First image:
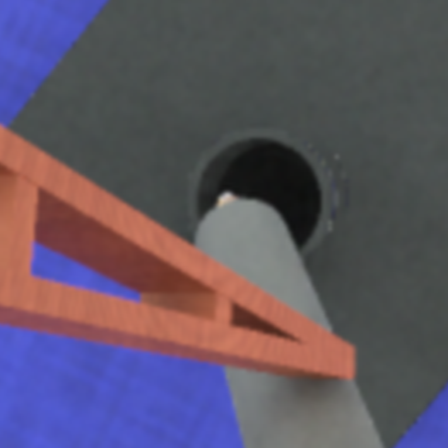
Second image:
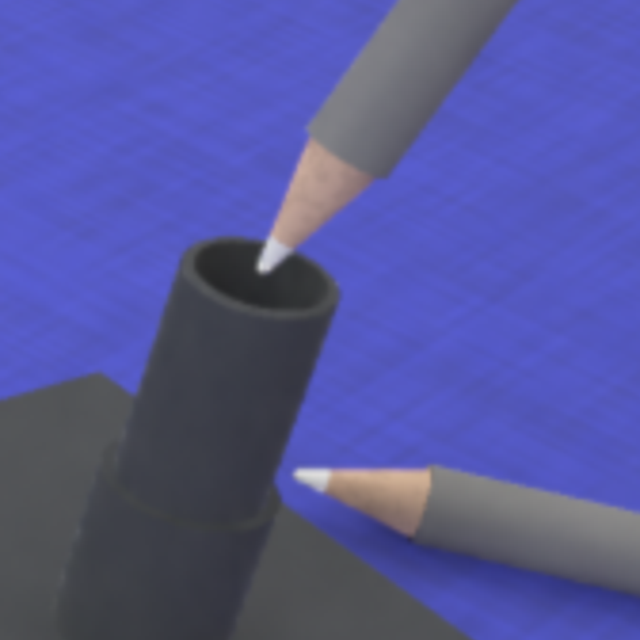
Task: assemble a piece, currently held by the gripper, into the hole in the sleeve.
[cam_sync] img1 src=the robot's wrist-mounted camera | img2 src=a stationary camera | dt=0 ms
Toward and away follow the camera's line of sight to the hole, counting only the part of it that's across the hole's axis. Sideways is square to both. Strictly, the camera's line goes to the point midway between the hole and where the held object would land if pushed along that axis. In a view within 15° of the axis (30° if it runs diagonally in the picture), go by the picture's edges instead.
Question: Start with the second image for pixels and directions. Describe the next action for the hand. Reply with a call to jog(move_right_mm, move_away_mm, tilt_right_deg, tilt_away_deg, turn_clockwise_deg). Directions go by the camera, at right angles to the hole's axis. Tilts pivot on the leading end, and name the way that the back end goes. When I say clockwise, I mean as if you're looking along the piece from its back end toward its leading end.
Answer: jog(0.1, 4.7, -17, -13, 0)
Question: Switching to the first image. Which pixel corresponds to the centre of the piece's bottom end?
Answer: (226, 198)
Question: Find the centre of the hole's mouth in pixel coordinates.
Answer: (258, 201)
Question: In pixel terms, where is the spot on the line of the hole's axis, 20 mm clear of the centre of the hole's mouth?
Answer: (248, 203)
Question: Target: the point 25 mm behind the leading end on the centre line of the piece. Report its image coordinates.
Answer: (246, 256)
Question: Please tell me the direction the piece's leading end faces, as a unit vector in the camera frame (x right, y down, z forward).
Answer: [-0.15, -0.36, 0.92]
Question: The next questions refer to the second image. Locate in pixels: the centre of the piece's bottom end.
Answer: (261, 270)
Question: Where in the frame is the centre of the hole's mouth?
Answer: (261, 275)
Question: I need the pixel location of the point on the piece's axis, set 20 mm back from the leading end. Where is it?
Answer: (346, 153)
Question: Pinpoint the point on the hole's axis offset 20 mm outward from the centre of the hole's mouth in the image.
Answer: (303, 153)
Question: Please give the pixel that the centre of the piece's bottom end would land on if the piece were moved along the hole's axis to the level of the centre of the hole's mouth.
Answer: (254, 289)
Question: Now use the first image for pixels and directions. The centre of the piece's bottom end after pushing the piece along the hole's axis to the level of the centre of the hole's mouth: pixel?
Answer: (228, 198)
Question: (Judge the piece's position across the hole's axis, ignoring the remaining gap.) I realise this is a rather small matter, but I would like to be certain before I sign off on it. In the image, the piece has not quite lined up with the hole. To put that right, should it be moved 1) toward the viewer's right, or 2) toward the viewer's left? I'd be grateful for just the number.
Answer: 1
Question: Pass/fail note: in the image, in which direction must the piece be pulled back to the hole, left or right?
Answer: Right
